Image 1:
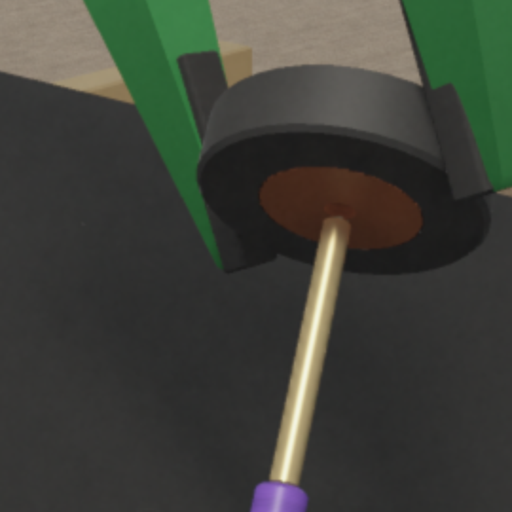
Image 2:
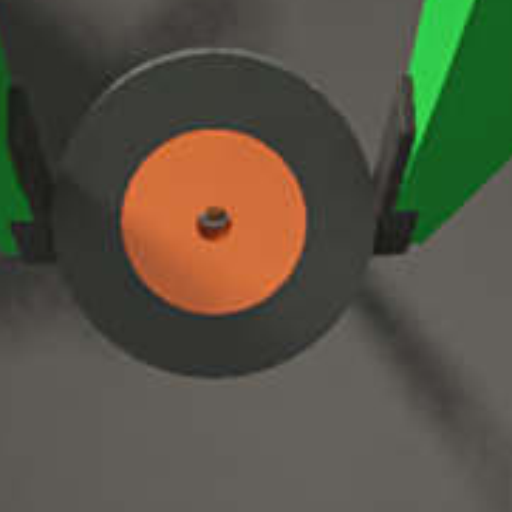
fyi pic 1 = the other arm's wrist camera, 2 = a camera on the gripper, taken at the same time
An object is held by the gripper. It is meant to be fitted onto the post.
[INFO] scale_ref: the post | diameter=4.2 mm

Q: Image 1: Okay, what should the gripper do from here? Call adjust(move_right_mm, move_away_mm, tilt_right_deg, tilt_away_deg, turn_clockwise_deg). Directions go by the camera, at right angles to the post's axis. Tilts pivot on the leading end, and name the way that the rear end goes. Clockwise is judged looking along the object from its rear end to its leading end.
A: adjust(0.0, 0.0, 0, 0, 0)

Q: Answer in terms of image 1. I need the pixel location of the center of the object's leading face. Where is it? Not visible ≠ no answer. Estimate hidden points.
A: [340, 210]

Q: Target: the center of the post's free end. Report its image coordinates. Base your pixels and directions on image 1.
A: [338, 220]

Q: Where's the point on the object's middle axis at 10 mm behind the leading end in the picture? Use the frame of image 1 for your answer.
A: [352, 152]

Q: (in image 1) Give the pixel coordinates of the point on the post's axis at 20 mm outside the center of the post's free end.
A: [361, 105]

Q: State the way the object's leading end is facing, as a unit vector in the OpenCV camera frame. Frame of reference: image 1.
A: [-0.20, 0.93, -0.32]

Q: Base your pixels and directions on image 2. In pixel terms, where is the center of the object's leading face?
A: [213, 210]

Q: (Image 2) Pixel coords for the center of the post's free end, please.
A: [213, 207]

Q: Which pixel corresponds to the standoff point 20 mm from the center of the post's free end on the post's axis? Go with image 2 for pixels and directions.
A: [214, 237]

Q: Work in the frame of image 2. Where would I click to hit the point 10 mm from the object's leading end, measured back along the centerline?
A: [213, 224]

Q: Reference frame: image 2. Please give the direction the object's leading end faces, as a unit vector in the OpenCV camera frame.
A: [-0.01, -0.40, 0.92]

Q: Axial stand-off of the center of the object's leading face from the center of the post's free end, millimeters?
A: 1.6 mm

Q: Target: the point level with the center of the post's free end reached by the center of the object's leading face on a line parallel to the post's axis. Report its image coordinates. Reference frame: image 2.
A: [213, 208]

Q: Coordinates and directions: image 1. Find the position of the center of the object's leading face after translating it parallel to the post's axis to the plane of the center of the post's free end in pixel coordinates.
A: [338, 220]
